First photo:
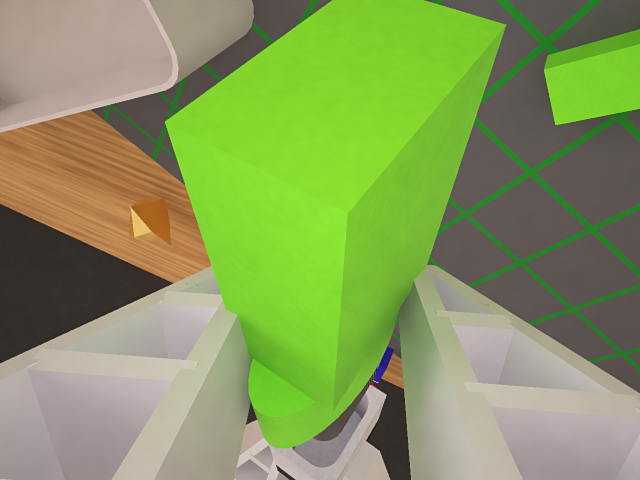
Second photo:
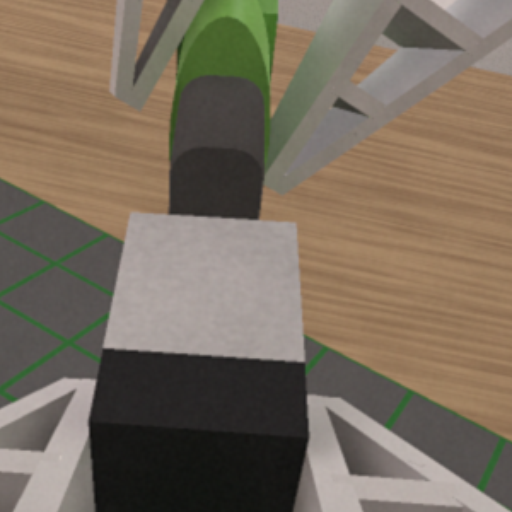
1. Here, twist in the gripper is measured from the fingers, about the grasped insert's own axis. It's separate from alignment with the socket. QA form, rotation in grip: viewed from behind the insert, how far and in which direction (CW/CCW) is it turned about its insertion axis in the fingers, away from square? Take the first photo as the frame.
30° CW
